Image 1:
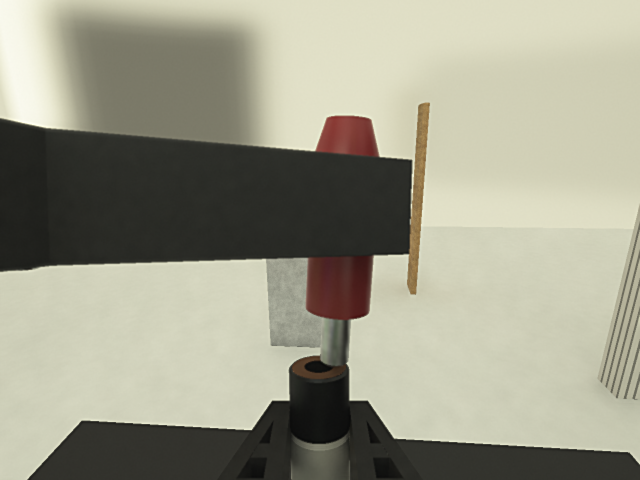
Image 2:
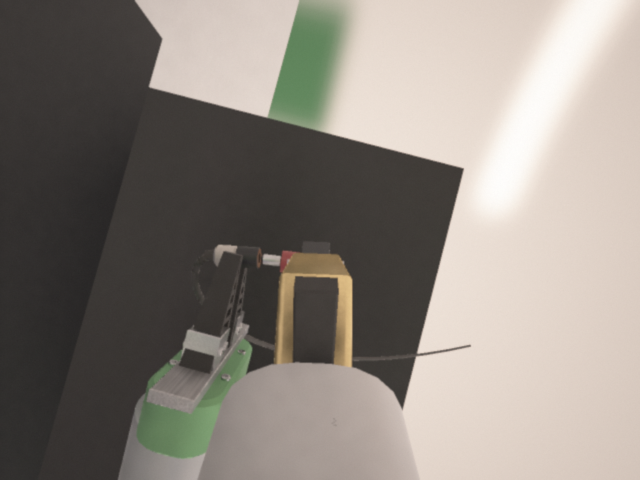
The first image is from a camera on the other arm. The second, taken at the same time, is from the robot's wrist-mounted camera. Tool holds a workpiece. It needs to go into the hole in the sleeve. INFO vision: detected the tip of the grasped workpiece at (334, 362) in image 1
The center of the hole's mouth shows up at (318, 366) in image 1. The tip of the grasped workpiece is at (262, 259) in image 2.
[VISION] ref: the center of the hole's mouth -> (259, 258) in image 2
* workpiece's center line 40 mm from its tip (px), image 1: (347, 149)
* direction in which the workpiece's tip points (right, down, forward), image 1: [-0.05, 0.99, 0.16]
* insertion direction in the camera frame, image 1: [0.01, 1.00, 0.09]
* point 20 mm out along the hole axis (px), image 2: (295, 260)
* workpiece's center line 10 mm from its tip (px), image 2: (279, 261)
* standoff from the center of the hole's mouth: 0.1 cm
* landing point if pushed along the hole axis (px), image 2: (260, 258)
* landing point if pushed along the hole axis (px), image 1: (334, 367)

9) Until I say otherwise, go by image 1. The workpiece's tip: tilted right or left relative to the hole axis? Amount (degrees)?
left, 4°

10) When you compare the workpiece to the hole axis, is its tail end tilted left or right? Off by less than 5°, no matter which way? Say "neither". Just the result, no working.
neither

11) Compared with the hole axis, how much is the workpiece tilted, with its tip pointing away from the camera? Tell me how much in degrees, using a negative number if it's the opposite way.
+4
